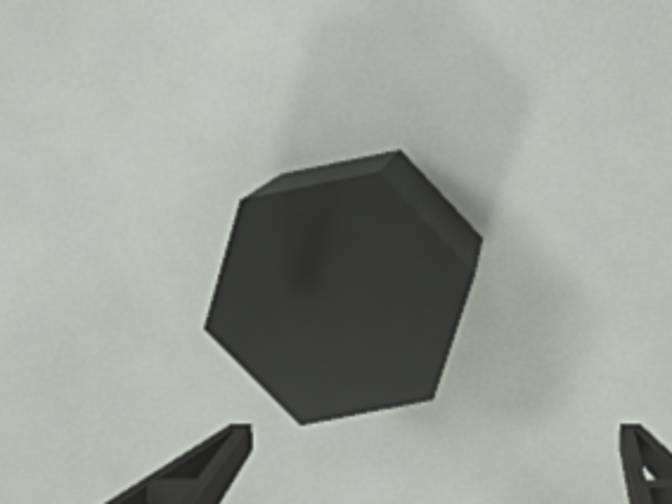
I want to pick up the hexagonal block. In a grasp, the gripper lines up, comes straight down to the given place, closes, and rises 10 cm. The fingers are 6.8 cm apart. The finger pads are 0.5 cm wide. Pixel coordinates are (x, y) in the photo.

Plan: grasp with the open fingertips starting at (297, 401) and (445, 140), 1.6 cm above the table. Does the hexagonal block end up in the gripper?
Yes
